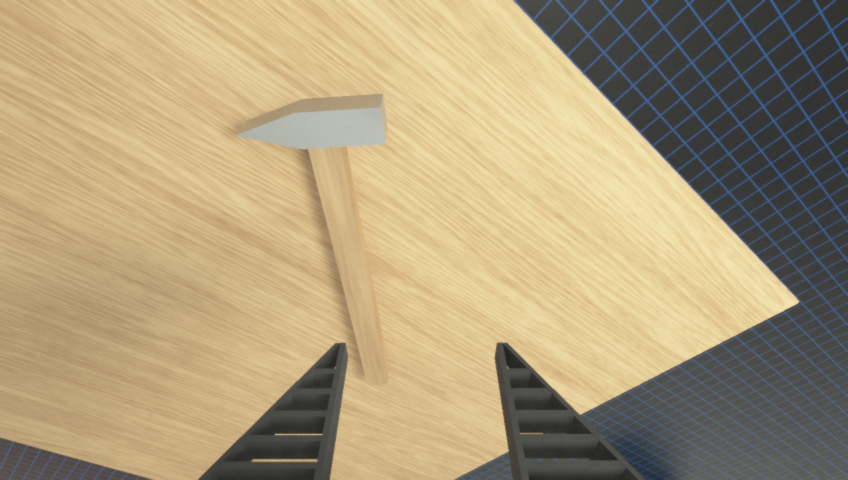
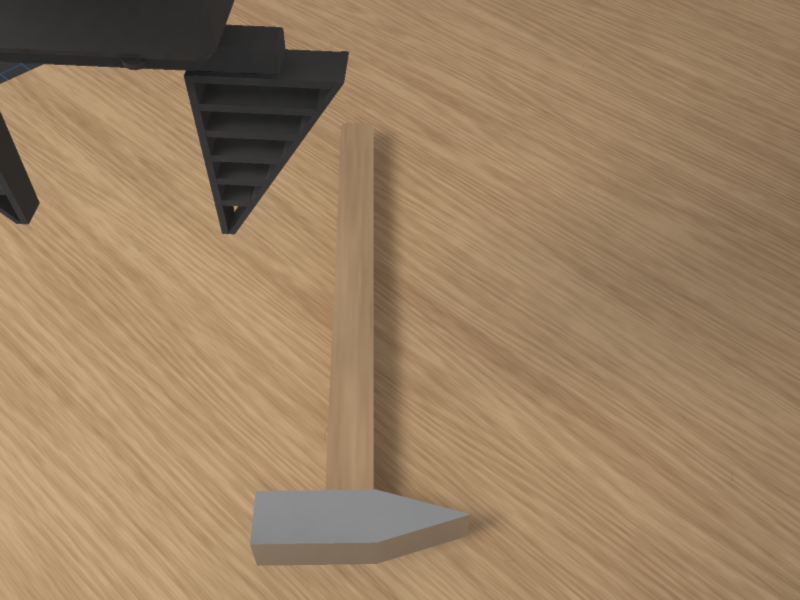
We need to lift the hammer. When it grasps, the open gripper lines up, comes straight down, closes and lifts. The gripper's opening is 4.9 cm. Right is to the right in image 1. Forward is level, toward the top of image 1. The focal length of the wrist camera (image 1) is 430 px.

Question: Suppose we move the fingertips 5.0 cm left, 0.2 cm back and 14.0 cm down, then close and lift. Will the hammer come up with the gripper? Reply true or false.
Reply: true
